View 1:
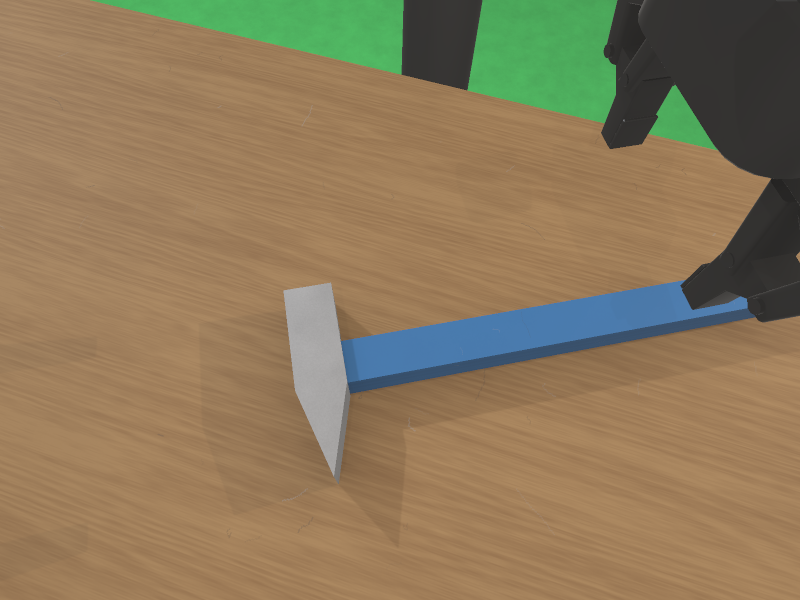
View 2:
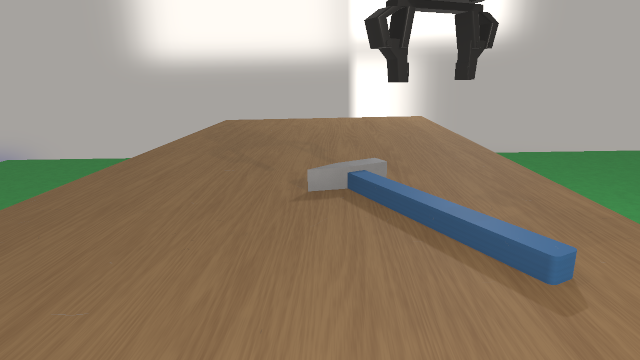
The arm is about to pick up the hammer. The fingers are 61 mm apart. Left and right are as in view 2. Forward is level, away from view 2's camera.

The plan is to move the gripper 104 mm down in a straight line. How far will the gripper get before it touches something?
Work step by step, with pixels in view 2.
Path of the gripper's tip: (432, 81) to (426, 202)
Height above the table: 120 mm to 17 mm
Nothing is in the way.
Answer: All the way
